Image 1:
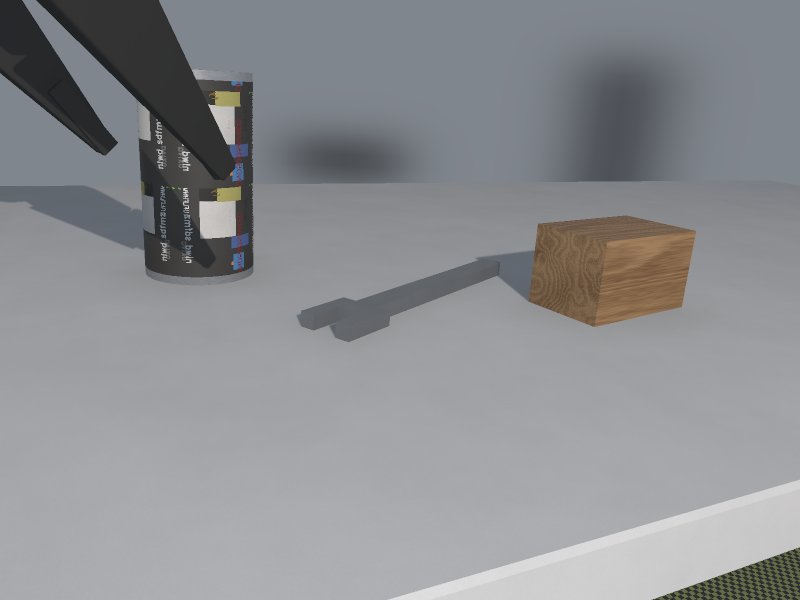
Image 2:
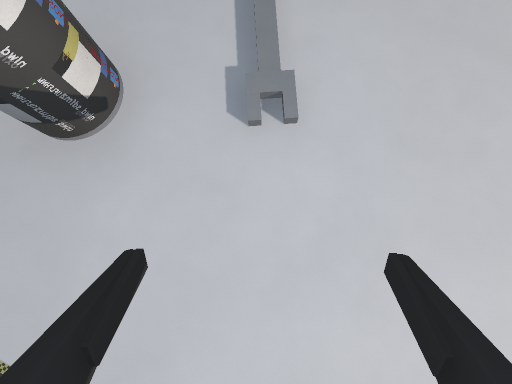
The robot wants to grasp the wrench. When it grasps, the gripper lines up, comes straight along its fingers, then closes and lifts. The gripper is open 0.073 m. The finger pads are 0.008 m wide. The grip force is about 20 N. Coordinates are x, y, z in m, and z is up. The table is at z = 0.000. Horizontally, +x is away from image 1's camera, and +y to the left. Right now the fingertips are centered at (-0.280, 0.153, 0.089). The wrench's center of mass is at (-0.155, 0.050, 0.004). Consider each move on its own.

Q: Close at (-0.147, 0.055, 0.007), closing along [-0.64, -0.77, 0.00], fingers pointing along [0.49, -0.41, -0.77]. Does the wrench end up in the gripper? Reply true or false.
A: true

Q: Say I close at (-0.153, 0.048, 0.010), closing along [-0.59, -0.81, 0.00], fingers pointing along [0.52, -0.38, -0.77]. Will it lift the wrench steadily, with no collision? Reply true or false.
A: true

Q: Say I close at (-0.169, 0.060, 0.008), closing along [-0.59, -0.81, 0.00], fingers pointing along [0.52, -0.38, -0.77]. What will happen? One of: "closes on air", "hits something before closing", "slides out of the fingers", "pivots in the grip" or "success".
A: success
